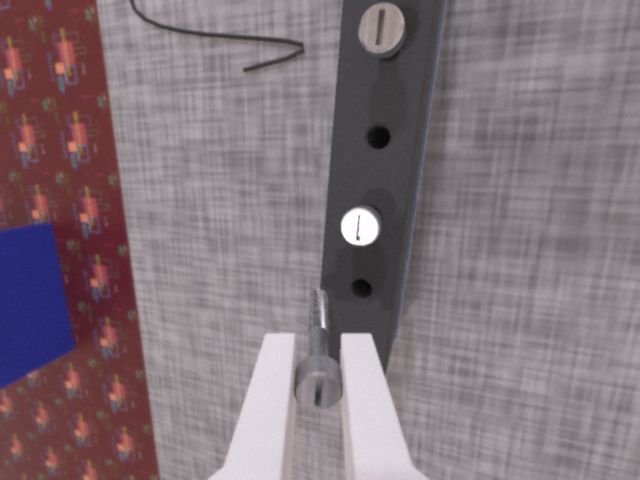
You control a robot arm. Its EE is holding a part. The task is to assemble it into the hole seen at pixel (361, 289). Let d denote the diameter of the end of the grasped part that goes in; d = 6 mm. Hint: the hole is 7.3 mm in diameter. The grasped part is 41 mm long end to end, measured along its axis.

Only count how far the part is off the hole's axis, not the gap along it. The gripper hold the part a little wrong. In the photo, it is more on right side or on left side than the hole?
Left side
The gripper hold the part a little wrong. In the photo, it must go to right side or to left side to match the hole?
Right side
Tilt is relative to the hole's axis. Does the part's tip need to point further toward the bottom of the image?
Yes
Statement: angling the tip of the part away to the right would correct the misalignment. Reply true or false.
true
